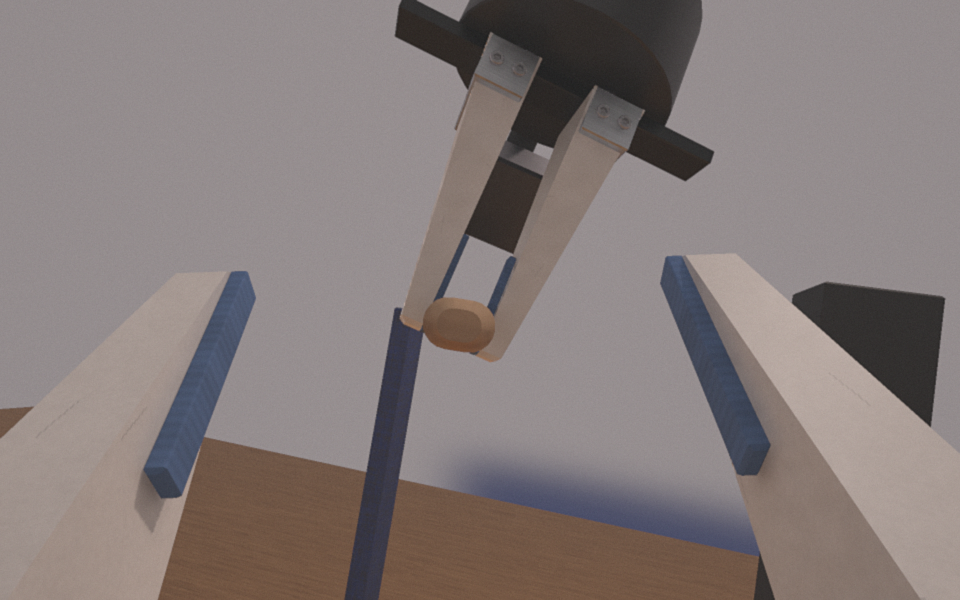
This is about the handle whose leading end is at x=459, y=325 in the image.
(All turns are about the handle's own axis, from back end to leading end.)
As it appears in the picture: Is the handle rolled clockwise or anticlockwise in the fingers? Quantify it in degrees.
anticlockwise, 15°
